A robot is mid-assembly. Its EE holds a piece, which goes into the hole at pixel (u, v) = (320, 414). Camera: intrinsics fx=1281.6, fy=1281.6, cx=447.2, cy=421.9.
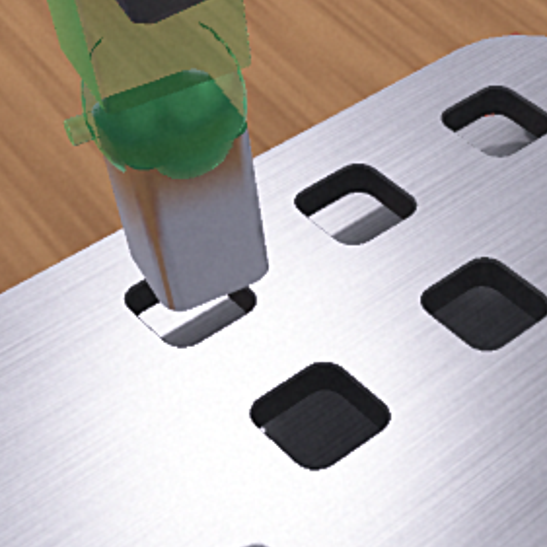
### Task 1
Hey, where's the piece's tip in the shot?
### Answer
(200, 263)
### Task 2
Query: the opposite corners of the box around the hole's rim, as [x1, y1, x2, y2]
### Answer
[242, 356, 397, 476]
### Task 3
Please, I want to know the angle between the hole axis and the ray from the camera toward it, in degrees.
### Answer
39 deg
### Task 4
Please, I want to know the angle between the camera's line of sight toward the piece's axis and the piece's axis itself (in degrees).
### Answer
47 deg
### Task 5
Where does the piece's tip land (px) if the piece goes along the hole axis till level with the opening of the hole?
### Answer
(225, 433)
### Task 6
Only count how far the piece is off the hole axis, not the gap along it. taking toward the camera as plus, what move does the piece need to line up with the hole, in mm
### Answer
-1.7 mm
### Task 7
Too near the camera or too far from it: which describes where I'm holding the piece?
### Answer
Too near the camera.
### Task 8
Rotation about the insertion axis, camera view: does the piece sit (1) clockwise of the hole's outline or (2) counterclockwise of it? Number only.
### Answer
1
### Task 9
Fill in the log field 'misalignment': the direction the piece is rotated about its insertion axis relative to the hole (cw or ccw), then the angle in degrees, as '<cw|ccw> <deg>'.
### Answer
cw 13
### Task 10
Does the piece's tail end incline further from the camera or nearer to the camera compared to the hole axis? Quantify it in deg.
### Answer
0 deg
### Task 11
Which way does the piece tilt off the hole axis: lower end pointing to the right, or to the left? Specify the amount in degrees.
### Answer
Right, 3 deg
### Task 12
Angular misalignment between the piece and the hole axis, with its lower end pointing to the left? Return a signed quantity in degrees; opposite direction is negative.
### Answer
-3
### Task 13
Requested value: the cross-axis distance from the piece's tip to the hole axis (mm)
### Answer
12.3 mm
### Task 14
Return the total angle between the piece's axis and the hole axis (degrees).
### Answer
3 deg
